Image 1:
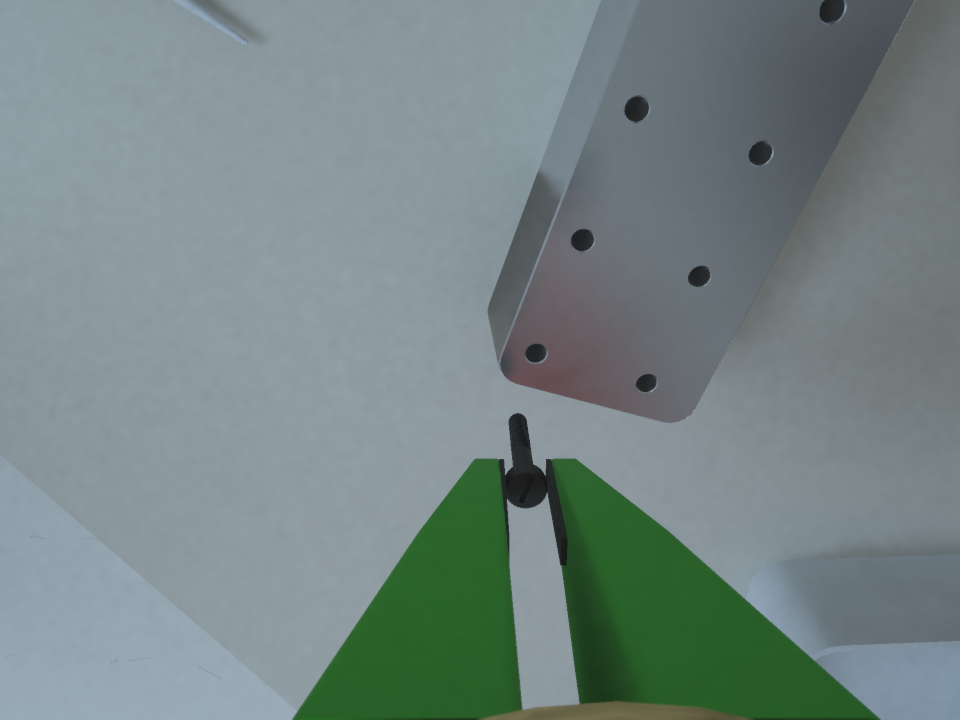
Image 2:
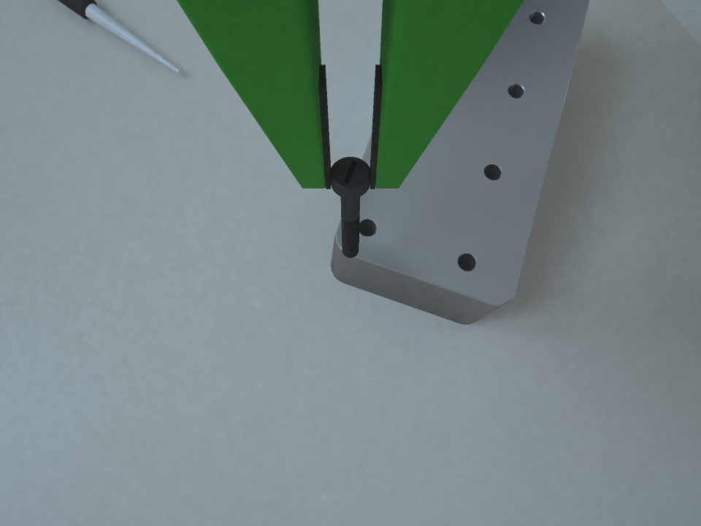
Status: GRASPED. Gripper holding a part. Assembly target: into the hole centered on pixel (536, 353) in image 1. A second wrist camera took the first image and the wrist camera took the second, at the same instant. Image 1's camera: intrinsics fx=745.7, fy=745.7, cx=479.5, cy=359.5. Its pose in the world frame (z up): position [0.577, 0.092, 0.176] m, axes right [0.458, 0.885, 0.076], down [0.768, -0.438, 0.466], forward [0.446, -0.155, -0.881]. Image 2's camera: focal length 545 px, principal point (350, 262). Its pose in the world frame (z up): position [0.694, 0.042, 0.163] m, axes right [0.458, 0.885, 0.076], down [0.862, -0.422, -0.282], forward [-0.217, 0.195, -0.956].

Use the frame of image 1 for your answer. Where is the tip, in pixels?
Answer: (517, 421)
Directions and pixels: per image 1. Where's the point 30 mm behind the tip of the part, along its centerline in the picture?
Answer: (525, 486)
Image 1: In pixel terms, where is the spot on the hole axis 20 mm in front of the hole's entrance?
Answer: (550, 399)
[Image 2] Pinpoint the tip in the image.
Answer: (350, 250)
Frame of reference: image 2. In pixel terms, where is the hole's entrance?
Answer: (367, 227)
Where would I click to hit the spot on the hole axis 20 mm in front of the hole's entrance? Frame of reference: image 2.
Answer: (376, 196)
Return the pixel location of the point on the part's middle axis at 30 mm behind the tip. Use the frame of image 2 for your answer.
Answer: (350, 176)
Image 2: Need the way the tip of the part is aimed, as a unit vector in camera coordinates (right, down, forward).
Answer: [0.00, 0.44, 0.90]
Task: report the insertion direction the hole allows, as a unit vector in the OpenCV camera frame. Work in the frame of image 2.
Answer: [-0.08, 0.28, 0.96]
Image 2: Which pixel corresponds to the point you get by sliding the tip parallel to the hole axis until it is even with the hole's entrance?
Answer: (347, 264)
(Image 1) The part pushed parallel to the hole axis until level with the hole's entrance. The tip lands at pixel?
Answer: (511, 394)
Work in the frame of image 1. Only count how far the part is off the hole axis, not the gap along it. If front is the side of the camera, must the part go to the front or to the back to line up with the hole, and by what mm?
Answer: To the front, 9 mm.
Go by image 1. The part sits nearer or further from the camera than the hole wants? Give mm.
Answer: Further, 9 mm.
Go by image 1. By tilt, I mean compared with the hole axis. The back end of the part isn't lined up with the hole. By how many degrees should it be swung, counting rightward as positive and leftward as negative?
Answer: +2°
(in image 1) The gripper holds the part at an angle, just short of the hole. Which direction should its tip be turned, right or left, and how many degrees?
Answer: Left, 2 degrees
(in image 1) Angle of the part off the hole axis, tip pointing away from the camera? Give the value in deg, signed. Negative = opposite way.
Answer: 11
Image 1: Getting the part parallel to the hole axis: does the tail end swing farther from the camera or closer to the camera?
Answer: farther
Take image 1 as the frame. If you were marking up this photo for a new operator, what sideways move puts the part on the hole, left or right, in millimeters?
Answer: Right, 8 mm
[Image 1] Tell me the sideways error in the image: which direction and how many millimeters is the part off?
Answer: Left, 8 mm
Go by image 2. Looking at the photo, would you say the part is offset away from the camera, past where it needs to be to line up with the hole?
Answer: No
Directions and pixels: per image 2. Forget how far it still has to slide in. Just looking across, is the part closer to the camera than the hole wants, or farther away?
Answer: closer
